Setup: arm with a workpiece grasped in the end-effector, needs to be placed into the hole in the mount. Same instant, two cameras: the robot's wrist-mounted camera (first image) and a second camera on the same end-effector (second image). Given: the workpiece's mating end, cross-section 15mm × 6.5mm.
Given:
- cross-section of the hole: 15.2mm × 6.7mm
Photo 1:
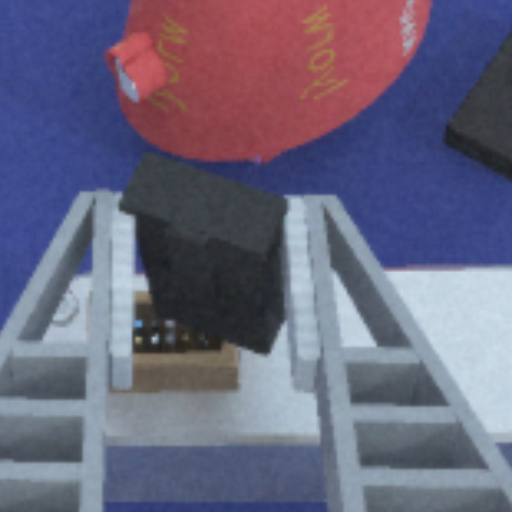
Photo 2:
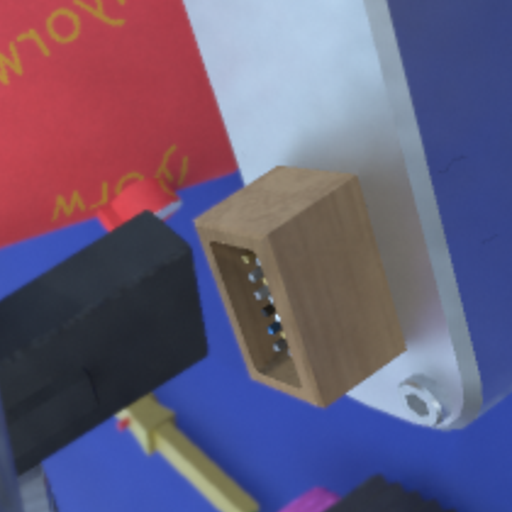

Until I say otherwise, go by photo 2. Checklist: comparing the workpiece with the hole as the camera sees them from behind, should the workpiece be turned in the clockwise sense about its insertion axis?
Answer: No

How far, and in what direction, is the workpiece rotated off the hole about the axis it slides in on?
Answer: 24 degrees clockwise
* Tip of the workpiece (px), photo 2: (180, 284)
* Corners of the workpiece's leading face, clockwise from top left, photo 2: (146, 204), (193, 245), (211, 357), (169, 316)
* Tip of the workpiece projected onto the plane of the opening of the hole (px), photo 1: (222, 331)
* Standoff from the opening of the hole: 6.4 mm
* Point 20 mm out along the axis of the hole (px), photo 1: (148, 266)
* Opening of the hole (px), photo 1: (161, 327)

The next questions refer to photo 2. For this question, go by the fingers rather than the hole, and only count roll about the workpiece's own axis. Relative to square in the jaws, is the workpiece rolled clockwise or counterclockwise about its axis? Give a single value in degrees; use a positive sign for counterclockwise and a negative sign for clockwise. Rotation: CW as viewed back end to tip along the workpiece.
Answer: -25
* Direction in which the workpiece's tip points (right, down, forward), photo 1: [0.12, 0.56, 0.82]
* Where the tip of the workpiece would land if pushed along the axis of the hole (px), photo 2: (236, 247)
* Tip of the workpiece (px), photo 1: (220, 313)
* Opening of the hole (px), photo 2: (255, 315)
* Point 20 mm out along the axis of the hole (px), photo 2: (83, 432)

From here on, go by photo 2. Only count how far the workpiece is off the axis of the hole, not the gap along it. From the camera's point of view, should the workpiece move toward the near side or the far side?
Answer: Toward the far side.

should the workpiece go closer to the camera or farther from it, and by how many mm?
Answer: farther from the camera, 4.5 mm
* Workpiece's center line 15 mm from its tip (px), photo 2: (37, 374)

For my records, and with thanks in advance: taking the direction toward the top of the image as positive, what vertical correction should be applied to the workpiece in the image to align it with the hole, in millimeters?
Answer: -6.1 mm

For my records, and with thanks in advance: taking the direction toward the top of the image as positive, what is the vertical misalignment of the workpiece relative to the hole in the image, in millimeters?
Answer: +6.1 mm
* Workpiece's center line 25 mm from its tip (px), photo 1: (203, 207)

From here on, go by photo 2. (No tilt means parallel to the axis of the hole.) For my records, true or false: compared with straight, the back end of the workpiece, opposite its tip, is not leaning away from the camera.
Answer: False

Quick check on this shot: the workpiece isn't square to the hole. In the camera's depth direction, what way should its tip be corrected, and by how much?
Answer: Away from the camera, 7°

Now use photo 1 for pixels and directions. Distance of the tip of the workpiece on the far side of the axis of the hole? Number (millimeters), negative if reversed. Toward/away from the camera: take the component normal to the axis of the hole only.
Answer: -1.8

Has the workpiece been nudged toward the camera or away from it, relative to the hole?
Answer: Toward it
